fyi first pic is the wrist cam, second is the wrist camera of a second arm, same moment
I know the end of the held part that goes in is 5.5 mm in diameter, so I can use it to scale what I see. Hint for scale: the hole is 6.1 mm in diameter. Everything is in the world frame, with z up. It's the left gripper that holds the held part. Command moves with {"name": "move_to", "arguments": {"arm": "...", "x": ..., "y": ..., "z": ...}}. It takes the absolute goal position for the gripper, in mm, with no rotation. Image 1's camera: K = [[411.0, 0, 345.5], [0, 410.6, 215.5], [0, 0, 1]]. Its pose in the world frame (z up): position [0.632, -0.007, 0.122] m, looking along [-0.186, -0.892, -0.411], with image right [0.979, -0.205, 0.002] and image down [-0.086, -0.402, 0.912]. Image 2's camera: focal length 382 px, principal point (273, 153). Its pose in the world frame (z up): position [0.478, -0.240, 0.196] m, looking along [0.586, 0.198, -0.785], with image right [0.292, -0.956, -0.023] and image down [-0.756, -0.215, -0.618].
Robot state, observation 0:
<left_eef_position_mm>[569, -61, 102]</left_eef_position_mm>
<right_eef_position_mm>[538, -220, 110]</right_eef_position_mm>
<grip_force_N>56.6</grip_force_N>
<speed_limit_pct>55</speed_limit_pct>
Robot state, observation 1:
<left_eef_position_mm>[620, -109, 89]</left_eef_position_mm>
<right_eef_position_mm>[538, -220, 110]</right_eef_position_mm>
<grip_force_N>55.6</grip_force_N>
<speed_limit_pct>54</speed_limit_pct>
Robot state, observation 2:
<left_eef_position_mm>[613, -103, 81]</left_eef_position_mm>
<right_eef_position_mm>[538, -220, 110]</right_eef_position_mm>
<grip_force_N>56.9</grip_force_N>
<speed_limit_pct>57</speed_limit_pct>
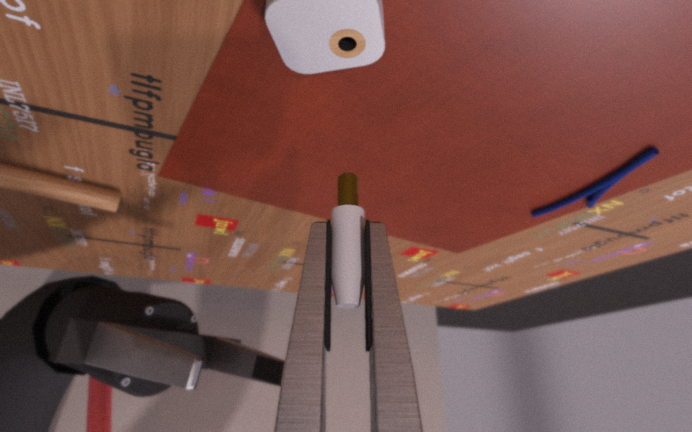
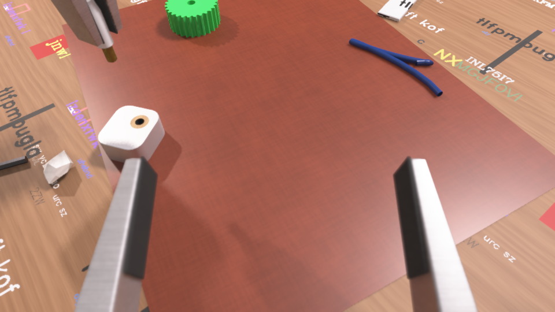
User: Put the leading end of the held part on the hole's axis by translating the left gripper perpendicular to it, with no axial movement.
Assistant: {"name": "move_to", "arguments": {"arm": "left", "x": 613, "y": -103, "z": 81}}
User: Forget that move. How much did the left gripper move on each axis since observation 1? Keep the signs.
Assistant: [-7, 6, -8]
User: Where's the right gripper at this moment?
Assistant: [538, -220, 110]
